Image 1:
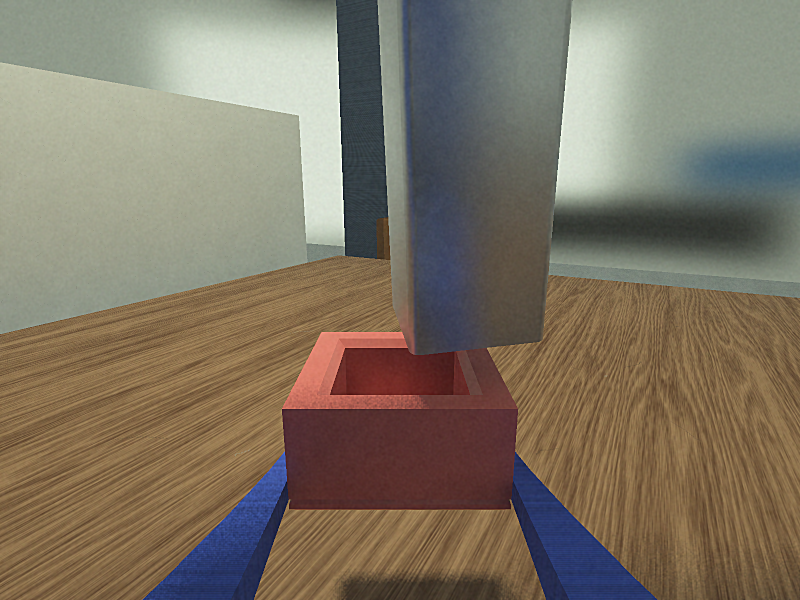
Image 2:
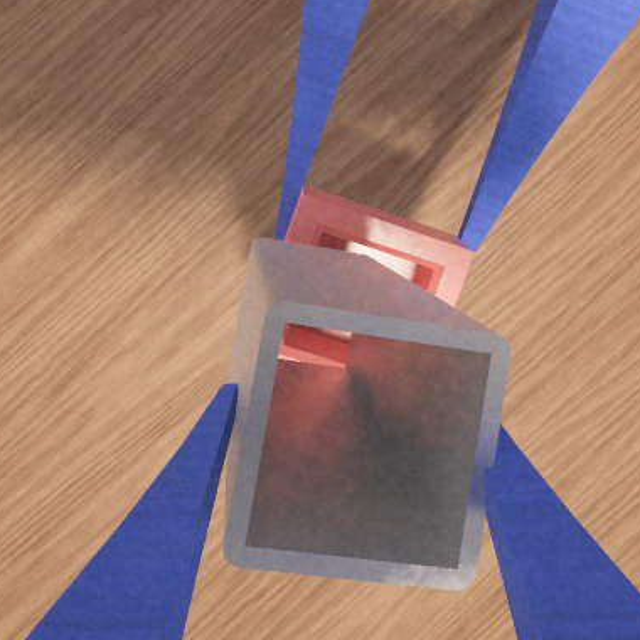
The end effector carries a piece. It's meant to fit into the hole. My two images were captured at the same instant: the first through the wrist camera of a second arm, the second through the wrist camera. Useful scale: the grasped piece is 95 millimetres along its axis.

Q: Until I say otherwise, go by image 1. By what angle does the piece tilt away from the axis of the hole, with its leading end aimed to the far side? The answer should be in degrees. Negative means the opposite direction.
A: +7
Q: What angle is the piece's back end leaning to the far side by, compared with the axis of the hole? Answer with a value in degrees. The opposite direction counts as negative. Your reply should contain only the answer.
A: -7
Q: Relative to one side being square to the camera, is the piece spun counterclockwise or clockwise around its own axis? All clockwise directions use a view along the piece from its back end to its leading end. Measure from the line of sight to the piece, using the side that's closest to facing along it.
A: counterclockwise
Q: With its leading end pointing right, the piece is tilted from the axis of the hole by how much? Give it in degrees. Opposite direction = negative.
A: +2
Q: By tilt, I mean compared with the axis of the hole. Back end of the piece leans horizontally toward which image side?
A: Left
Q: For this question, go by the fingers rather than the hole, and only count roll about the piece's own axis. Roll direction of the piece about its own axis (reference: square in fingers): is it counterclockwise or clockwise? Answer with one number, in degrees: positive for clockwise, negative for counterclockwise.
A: +11
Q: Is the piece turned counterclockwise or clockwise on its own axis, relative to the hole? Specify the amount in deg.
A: counterclockwise, 9°
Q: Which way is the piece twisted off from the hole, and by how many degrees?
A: Counterclockwise, 9°
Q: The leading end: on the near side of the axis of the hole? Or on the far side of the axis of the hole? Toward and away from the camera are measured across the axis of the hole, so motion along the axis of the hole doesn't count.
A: far side
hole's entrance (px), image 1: (400, 362)
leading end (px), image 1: (460, 320)
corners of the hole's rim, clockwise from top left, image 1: (344, 341), (455, 341), (472, 390), (327, 390)
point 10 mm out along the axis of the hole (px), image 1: (400, 324)
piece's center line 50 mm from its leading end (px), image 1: (463, 95)
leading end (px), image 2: (303, 307)
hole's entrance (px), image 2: (359, 308)
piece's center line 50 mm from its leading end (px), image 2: (327, 356)
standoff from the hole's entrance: 10.6 mm
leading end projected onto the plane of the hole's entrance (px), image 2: (302, 296)
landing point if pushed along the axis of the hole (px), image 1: (459, 360)
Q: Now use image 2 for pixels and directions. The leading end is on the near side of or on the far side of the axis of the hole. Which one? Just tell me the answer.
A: near side
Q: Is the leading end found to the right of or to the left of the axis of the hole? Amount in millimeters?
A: left, 13.8 mm
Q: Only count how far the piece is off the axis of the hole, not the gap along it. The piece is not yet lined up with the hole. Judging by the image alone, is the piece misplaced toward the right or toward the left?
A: Toward the left
